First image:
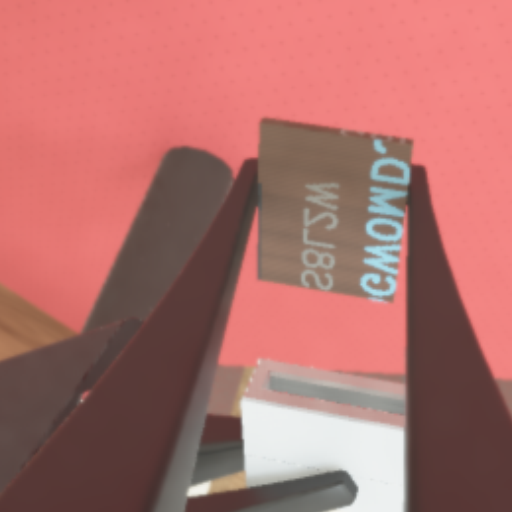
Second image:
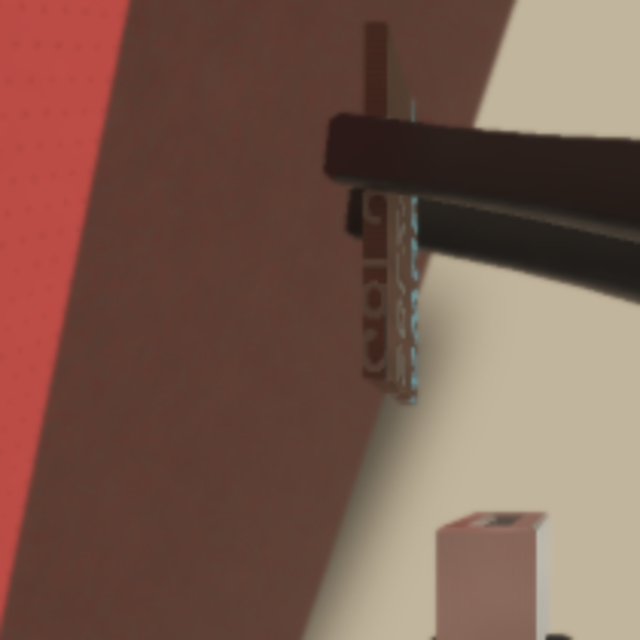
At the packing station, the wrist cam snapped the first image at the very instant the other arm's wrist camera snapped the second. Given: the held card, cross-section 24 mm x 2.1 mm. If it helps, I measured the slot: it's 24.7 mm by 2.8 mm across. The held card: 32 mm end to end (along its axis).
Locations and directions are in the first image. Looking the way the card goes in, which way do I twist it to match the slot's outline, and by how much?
Clockwise, 2°
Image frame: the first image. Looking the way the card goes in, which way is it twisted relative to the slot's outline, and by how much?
Counterclockwise, 2°
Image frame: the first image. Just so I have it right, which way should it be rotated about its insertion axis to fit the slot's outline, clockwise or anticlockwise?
Clockwise
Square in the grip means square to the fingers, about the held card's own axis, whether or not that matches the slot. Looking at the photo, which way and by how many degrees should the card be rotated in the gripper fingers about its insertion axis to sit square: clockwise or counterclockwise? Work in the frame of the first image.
counterclockwise, 6°
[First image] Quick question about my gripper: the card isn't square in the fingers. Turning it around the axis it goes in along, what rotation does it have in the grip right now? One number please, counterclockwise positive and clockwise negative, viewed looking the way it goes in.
-6°
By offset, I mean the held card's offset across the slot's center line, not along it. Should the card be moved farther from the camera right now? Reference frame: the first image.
No
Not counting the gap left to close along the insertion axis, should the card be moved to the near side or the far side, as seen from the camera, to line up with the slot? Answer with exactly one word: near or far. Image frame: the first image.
near
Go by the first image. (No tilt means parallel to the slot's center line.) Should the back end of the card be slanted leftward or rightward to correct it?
It should be slanted leftward.
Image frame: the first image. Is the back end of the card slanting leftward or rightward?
It slants rightward.
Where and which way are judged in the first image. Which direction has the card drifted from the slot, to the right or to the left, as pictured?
It has drifted to the left.
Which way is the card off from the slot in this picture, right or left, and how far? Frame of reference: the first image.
Left, 2 mm
